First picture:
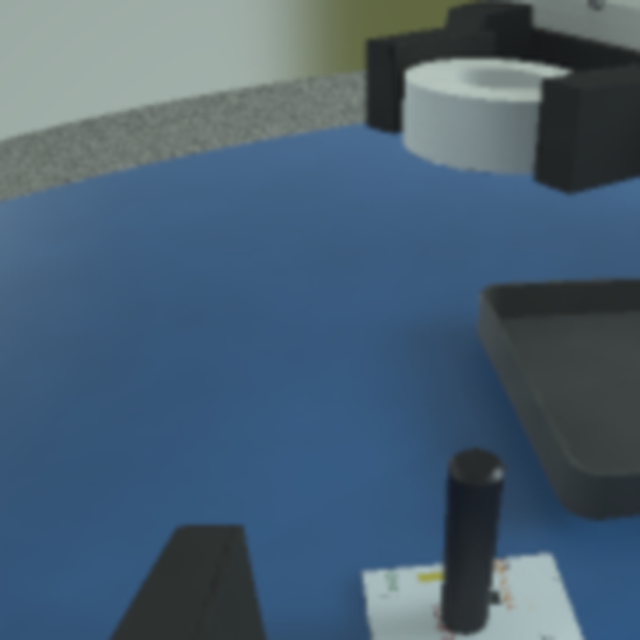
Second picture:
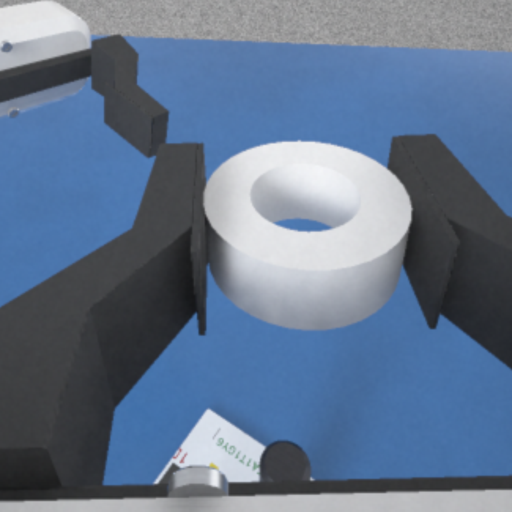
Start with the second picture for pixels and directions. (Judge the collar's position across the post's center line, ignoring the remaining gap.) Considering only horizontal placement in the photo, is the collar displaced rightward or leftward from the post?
It's displaced rightward.
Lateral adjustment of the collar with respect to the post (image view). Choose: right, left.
Left
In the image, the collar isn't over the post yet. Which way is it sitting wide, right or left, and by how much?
Right, 1.1 mm
